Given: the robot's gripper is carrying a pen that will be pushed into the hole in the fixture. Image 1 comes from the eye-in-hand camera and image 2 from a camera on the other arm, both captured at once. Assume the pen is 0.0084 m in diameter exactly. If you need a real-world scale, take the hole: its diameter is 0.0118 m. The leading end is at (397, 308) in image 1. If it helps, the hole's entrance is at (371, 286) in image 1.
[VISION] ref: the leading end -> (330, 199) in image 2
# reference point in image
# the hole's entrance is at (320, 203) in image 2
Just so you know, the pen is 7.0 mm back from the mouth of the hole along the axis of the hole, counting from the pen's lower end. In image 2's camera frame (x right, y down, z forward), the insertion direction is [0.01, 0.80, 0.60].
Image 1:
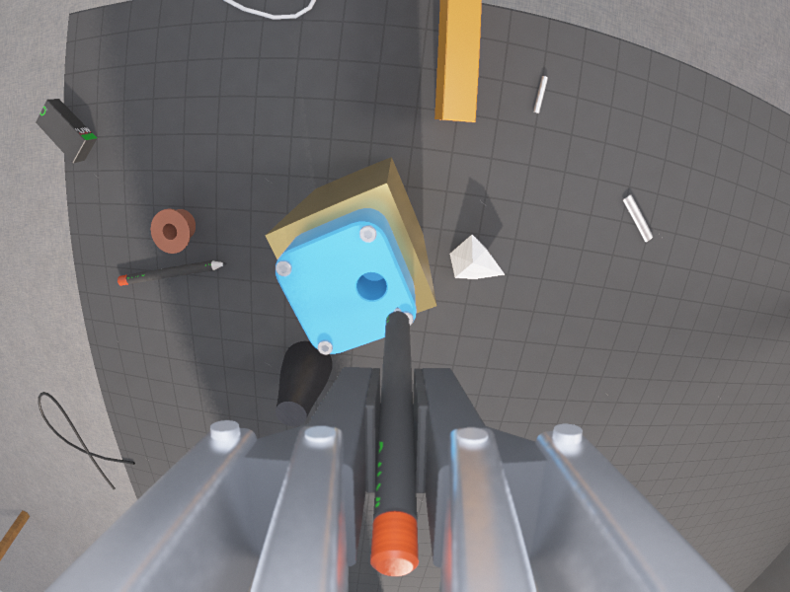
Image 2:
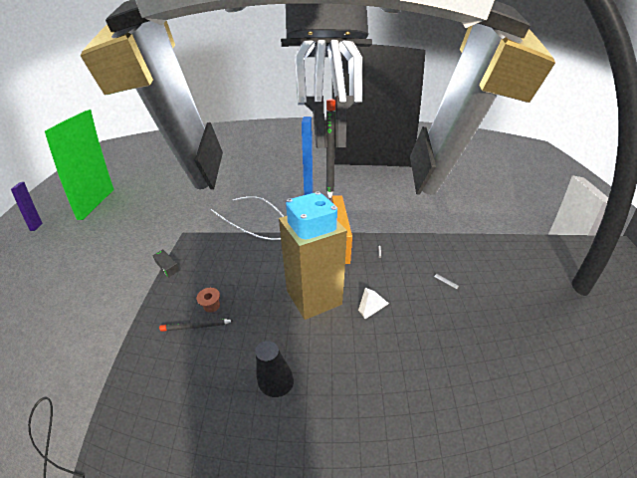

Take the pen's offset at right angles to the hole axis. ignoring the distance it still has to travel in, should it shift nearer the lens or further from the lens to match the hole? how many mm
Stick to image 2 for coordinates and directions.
further from the lens, 4.5 mm
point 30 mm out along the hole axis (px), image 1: (366, 321)
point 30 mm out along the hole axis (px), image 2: (320, 178)
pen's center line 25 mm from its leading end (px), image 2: (330, 178)
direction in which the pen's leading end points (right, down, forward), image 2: [0.01, 0.80, 0.60]
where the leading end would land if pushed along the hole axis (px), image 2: (329, 205)
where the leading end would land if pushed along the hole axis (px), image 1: (397, 300)
